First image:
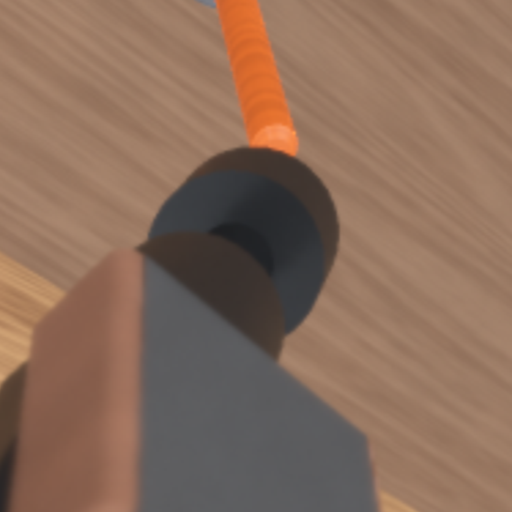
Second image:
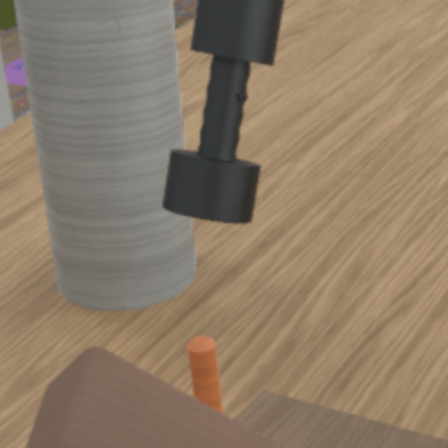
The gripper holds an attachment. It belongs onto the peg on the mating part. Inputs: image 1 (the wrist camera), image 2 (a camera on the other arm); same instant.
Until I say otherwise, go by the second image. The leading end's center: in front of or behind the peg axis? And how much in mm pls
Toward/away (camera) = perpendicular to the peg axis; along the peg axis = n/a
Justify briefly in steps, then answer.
The second image: leading end at [207, 215], peg at [200, 339]
The first image: leading end at [254, 233], peg at [275, 151]
Let g be the gap along the axis, d the offset away from the second image's camera, and s the offset to the right in the second image
s ≈ 3.7 mm
In the second image it looks 21.9 mm out along the axis: 0.85 g + 0.52 d = 21.9
In the first image it looks -3.8 mm across the axis (right is positive): -0.95 d + 0.32 s = -3.8
Solving: g = 22.6 mm, d = 5.2 mm
=> 5.2 mm behind

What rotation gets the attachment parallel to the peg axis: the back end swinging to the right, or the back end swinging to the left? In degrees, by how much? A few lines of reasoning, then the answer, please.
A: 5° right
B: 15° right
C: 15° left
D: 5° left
Leading end at [207, 215]
30 mm back along its center line: [234, 45]
If it were straight, that would be at [189, 51]
The difference has a component of 47.1 px to the right
At about 5.98 px/mm, that's 47.1 / 5.98 = 7.9 mm
Its back end leans asin(7.9 / 30) = 15° that way, so its leading end points to the left
=> C

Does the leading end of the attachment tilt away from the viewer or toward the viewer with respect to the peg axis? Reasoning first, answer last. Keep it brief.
If it were straight, the attachment would be seen about 64° from end-on
It's seen about 83° from end-on
Its back end leans 83 - 64 = 19° away from the viewer, so its leading end points toward the viewer
=> Toward
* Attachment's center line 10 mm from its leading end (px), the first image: [234, 262]
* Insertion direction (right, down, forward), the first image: [-0.05, -0.71, 0.70]
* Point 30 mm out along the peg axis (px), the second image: [182, 190]
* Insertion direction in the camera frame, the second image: [0.01, 0.86, 0.51]
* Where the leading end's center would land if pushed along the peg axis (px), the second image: [219, 323]
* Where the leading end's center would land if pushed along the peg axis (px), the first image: [229, 119]

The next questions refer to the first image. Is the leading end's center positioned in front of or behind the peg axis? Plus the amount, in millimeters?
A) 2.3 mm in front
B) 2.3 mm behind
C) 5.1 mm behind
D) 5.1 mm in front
D

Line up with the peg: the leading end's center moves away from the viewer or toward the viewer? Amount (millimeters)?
5.1 mm away

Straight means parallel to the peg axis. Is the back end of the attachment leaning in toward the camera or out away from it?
toward
